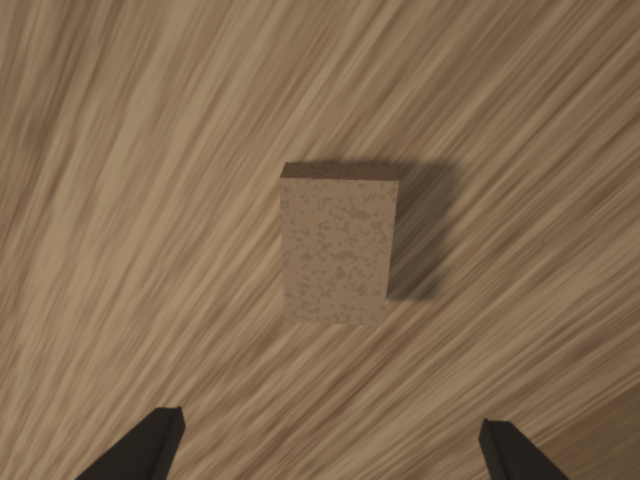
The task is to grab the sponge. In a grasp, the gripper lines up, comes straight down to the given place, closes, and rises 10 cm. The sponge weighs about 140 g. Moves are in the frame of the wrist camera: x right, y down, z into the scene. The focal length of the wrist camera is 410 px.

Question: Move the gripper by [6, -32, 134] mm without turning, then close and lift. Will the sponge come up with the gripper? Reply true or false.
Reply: false

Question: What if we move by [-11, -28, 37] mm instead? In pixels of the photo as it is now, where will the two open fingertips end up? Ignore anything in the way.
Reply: [187, 288] and [404, 295]

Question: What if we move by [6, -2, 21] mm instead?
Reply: [226, 381] and [472, 390]

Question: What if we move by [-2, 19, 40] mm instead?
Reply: [215, 420] and [428, 429]

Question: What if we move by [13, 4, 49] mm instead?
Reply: [262, 370] and [463, 377]

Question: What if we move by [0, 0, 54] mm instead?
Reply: [230, 355] and [424, 362]

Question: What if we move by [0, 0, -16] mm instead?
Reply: [158, 449] and [511, 464]

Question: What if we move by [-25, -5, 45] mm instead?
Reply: [155, 349] and [360, 357]

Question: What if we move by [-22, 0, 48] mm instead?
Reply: [169, 360] and [369, 367]
